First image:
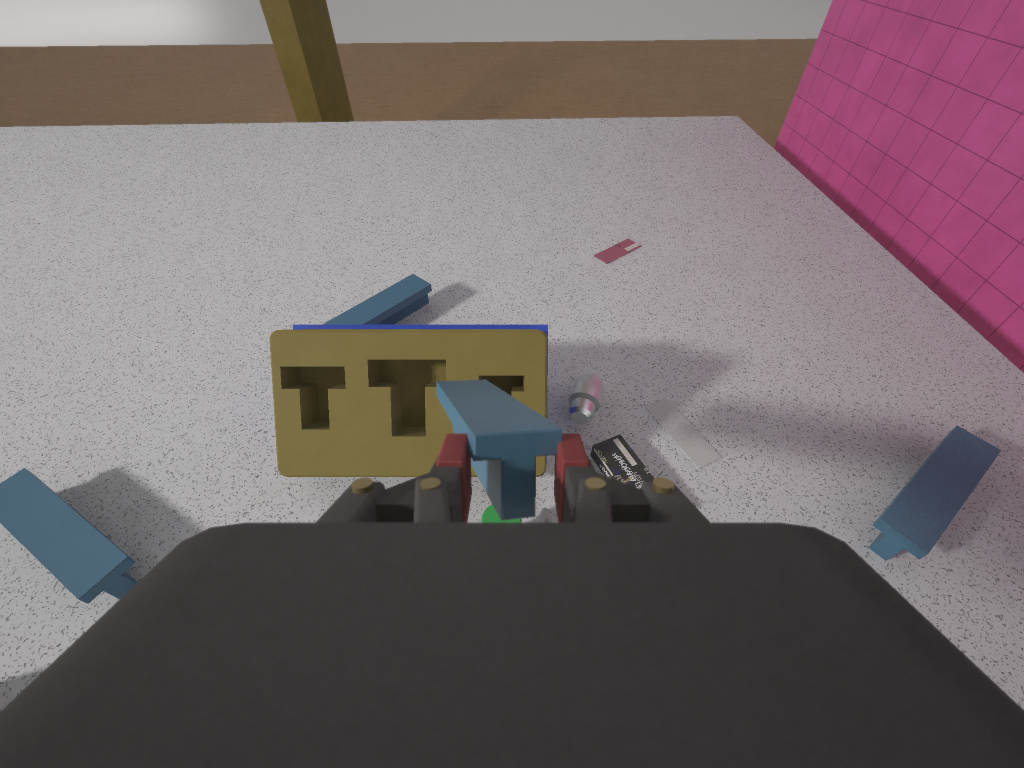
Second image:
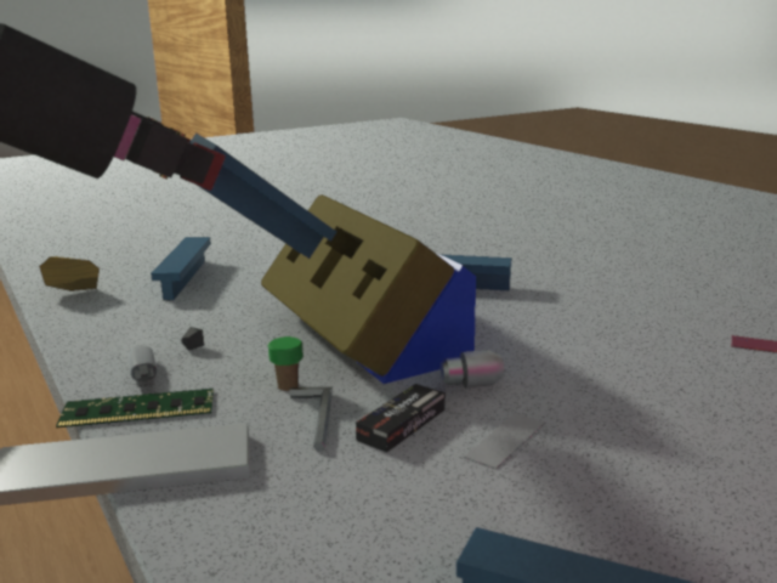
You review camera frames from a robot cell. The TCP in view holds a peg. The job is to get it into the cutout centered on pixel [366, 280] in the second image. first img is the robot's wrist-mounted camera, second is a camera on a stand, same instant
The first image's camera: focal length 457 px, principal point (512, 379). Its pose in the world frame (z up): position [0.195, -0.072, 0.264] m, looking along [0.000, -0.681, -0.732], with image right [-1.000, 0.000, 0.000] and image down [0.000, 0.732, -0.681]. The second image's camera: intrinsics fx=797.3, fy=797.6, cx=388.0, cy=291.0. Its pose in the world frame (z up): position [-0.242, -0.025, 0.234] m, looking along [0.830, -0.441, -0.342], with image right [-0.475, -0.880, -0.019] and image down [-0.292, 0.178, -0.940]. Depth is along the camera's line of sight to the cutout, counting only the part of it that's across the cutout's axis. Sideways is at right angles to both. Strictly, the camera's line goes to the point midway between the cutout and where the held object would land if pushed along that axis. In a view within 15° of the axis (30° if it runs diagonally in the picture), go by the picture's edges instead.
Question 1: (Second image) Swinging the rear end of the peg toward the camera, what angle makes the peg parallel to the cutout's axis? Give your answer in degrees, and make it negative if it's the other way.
-14
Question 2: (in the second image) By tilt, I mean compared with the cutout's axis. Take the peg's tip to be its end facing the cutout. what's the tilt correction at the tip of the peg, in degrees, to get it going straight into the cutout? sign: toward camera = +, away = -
+14°
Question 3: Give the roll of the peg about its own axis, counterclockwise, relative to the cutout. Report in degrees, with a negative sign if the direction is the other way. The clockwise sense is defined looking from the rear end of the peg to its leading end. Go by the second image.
0
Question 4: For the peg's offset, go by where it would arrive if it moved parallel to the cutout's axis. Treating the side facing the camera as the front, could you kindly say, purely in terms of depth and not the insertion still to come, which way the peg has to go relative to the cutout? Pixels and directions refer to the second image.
Toward the front
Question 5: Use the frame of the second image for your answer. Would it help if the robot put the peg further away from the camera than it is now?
No
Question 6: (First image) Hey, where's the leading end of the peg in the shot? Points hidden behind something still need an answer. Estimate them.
(461, 404)
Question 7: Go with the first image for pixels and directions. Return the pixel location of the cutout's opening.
(501, 398)
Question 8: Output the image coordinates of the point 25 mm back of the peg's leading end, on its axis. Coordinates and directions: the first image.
(469, 414)
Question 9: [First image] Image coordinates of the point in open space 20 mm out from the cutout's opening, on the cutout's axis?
(500, 404)
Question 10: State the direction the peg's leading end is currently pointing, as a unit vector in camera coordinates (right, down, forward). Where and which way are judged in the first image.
[-0.25, -0.12, 0.96]
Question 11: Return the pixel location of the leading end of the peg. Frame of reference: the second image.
(316, 241)
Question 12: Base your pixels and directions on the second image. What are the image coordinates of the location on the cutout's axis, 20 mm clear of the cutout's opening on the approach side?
(345, 265)
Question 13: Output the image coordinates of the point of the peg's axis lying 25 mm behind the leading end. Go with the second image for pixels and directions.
(291, 224)
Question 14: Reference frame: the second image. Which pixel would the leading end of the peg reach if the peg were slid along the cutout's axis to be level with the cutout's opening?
(356, 268)
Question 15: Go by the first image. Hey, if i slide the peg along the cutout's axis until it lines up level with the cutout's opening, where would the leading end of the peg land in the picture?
(468, 393)
